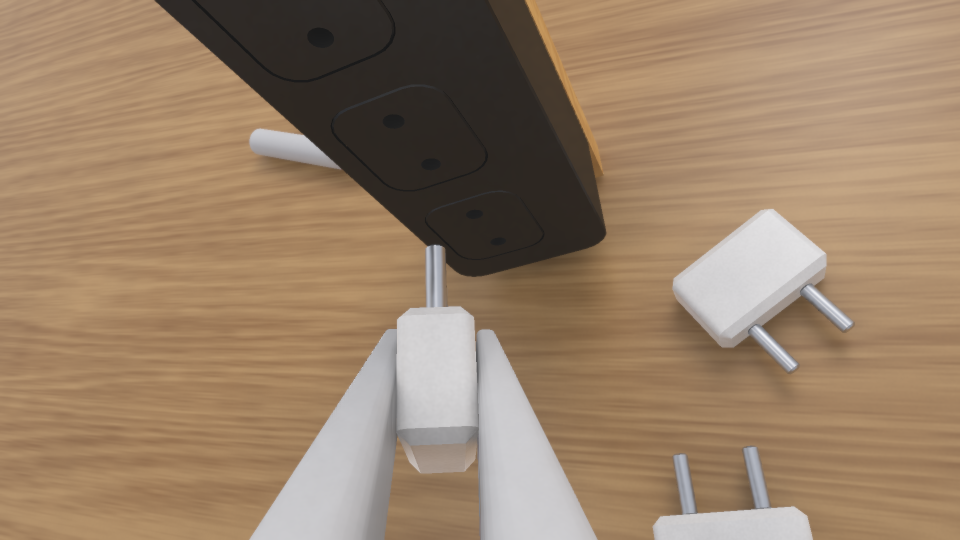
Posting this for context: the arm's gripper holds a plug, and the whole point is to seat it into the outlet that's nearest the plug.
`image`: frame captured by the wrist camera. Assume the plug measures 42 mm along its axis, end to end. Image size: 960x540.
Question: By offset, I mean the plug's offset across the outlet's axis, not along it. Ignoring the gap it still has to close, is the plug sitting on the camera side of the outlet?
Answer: No

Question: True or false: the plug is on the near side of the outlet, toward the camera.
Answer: False

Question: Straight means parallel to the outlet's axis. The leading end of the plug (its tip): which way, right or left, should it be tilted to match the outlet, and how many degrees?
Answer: Left, 2°

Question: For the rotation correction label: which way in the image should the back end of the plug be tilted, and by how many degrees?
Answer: Right, 2°

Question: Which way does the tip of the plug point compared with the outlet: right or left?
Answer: Right

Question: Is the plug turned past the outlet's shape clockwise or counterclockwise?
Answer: clockwise

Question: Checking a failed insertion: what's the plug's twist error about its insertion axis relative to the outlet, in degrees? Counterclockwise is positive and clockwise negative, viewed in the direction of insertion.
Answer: -25°

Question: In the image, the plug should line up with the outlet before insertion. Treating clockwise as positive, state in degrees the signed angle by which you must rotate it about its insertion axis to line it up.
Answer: -25°

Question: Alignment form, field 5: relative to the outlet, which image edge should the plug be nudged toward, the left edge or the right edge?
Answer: Left edge

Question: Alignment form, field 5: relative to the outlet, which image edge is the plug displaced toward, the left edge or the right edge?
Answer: Right edge

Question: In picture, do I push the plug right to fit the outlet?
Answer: No
